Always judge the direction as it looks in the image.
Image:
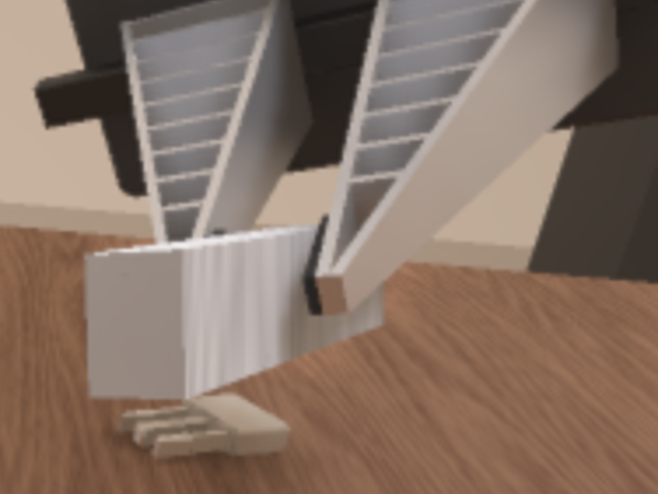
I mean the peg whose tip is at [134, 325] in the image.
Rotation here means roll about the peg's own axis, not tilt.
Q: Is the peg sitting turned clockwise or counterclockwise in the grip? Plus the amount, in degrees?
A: 4 deg clockwise
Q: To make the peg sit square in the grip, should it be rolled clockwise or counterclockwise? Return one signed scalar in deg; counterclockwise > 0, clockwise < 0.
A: 4
